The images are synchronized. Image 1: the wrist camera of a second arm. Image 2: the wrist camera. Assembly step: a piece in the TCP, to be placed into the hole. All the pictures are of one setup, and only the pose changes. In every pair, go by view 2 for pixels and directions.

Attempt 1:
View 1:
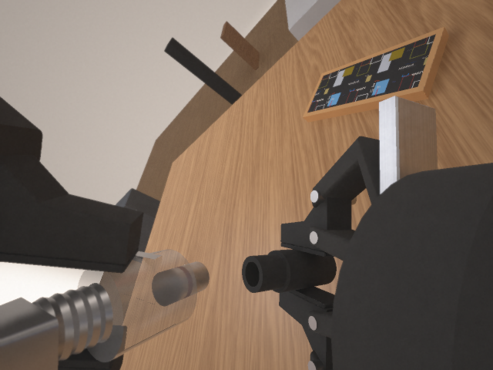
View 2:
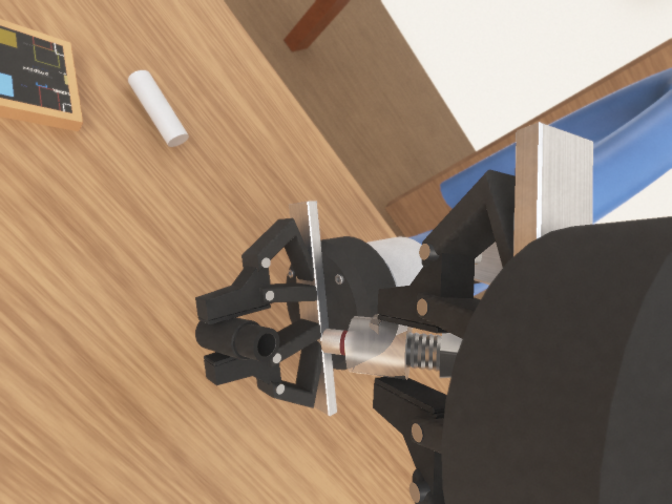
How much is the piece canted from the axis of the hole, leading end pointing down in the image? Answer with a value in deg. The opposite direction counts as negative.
5.4
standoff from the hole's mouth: 24.9 mm

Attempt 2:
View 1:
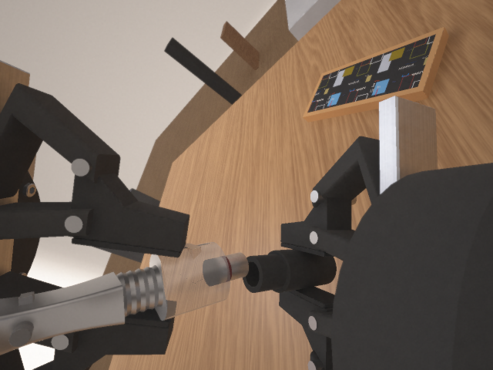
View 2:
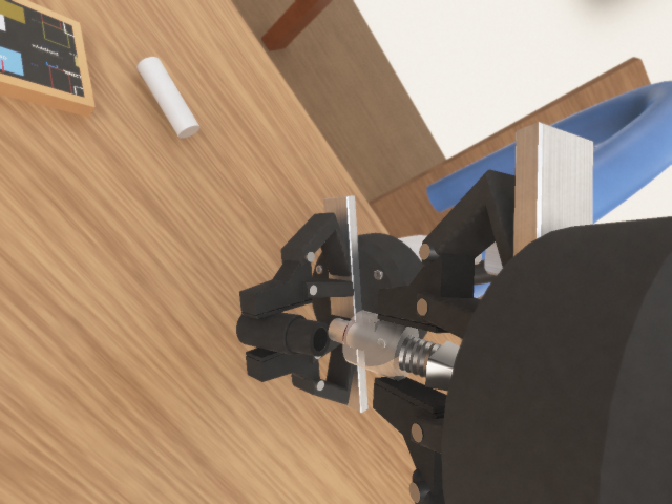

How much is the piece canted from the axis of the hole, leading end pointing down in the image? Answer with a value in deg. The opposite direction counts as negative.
-7.8
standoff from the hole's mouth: 5.7 mm
